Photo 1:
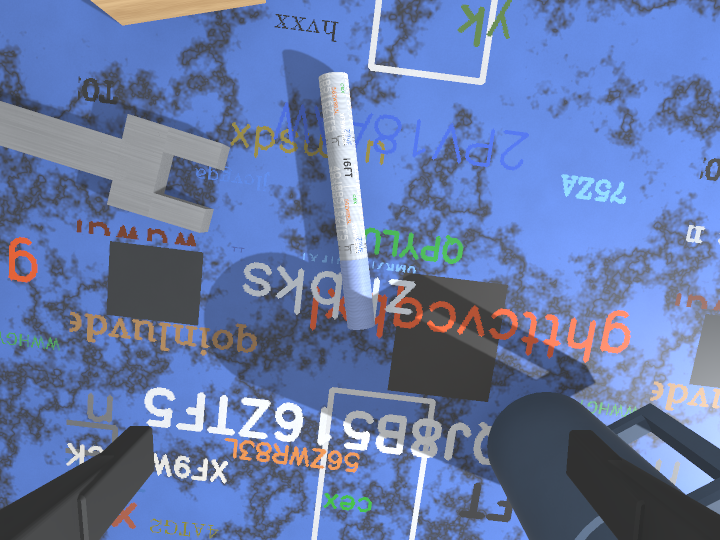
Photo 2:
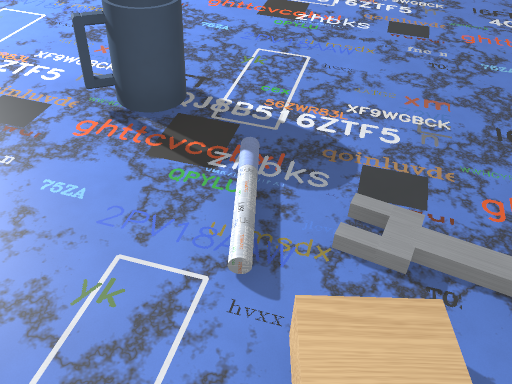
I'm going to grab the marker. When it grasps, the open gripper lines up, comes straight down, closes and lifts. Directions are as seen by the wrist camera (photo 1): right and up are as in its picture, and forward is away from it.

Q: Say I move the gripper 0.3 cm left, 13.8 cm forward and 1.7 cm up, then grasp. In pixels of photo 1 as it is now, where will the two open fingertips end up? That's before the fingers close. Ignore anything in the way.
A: [267, 315] and [441, 316]

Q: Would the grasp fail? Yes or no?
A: Yes

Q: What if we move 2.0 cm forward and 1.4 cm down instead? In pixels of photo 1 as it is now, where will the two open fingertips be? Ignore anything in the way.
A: [189, 466] and [532, 469]

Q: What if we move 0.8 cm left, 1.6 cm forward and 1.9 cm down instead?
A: [155, 494] and [510, 497]

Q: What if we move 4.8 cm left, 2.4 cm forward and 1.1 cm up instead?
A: [26, 376] and [359, 380]

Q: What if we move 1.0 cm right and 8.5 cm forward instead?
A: [271, 365] and [494, 367]

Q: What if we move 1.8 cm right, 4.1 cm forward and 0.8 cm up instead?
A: [270, 371] and [562, 374]

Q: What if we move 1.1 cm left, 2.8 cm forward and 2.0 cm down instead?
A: [162, 477] and [484, 480]
